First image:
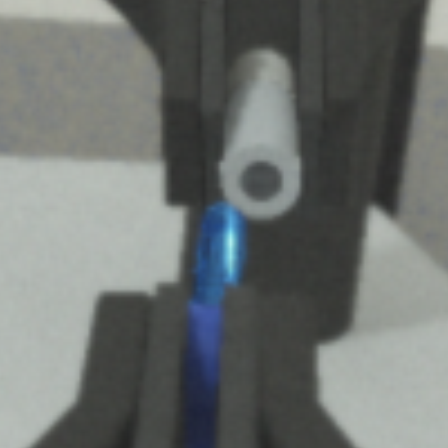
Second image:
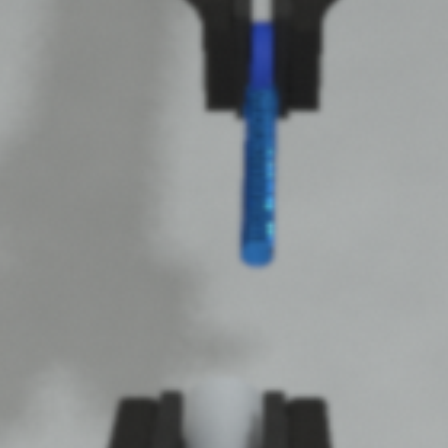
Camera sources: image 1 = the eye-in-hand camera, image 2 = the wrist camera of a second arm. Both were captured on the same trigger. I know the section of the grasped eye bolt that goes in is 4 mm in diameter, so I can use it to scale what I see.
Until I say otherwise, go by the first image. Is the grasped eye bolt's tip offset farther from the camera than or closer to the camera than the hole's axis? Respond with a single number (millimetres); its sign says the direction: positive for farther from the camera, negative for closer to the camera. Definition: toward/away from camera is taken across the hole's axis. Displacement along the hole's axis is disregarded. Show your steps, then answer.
The first image: tip at [223, 222], hole at [261, 181]
The second image: tip at [256, 256], hole at [224, 401]
Let g be the gap along the axis, d the offset away from the first image's camera, and s the offset to the right in the first image
s ≈ -3.4 mm
In the first image it looks 3.7 mm out along the axis: 0.34 g + 0.94 d + 0.03 s = 3.7
In the second image it looks 16.3 mm out along the axis: 0.77 g - 0.63 d - 0.03 s = 16.3
Solving: g = 18.8 mm, d = -2.8 mm
=> -2.8
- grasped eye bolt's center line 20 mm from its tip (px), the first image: [214, 313]
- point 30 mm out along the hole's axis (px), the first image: [261, 303]
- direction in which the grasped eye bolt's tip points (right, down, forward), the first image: [-0.01, -0.41, 0.91]
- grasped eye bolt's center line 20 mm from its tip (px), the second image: [260, 140]
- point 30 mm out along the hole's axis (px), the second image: [228, 206]
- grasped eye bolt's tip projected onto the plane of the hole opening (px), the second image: [257, 383]
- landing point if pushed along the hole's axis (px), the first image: [227, 154]
